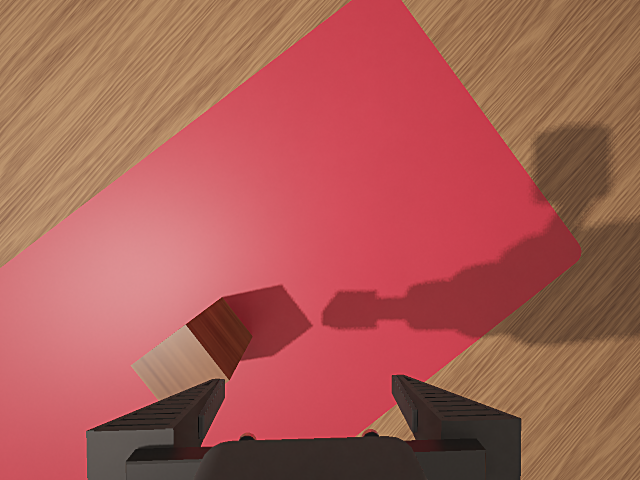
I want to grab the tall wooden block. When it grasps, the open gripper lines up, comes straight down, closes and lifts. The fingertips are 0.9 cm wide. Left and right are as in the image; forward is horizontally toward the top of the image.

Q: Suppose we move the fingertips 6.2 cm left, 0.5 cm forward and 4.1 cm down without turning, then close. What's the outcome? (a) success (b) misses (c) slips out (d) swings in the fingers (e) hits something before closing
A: a
